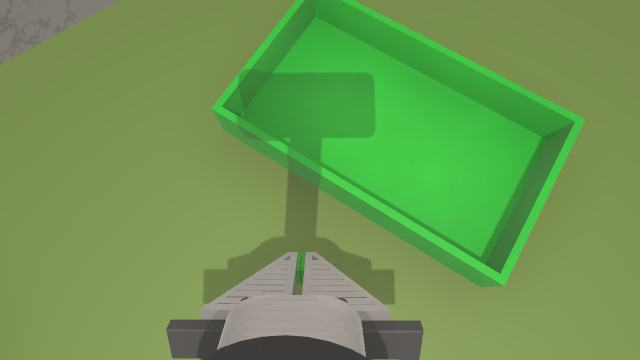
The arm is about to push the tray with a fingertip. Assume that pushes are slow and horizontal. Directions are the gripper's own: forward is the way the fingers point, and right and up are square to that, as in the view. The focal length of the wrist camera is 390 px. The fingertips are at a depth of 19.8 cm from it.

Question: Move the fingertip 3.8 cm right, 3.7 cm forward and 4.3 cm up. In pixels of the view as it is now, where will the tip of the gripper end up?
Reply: (373, 153)

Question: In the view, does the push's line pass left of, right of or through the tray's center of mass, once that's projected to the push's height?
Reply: Through it

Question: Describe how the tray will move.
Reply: It slides along with almost no turn.

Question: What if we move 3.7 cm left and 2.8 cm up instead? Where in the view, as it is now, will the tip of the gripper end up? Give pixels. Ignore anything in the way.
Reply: (223, 209)

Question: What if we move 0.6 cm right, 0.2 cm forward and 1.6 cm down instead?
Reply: (314, 282)

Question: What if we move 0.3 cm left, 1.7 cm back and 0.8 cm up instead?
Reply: (293, 266)
